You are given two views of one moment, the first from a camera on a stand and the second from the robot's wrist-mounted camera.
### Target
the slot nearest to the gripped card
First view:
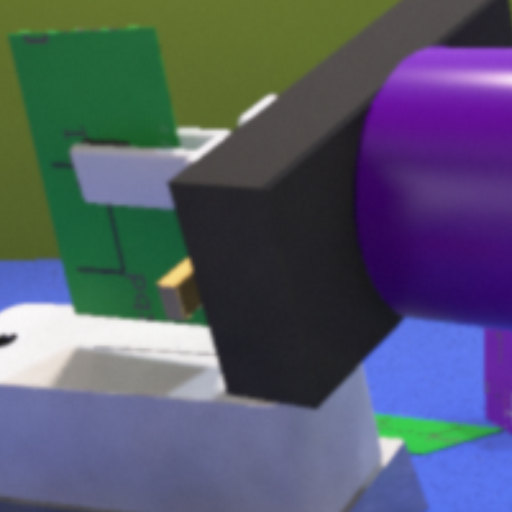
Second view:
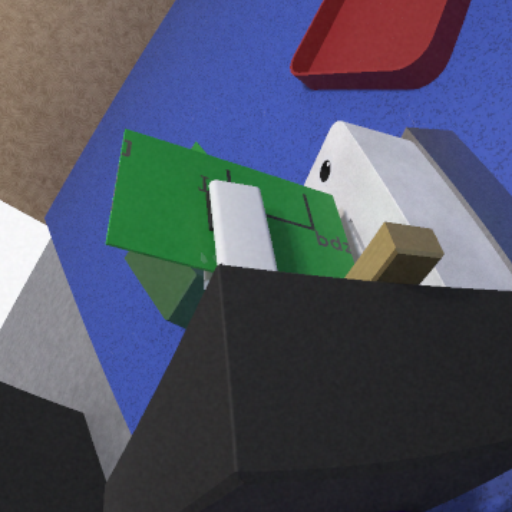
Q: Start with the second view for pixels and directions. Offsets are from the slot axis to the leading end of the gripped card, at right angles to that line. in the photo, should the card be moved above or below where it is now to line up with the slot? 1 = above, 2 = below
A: 2
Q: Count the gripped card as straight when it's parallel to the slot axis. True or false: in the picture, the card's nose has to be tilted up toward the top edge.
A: True
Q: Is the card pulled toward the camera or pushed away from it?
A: pushed
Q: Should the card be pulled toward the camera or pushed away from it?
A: pulled
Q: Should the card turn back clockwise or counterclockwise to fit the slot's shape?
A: counterclockwise
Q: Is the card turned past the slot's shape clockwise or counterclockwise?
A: clockwise
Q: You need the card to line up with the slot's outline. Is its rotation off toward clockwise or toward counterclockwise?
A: It's off toward clockwise.
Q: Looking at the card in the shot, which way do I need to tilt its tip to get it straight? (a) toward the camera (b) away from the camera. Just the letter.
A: a
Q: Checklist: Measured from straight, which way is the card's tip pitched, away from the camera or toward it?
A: The tip is pitched 3° away from the camera.
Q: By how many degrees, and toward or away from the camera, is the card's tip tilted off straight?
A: 3 degrees, away from the camera.
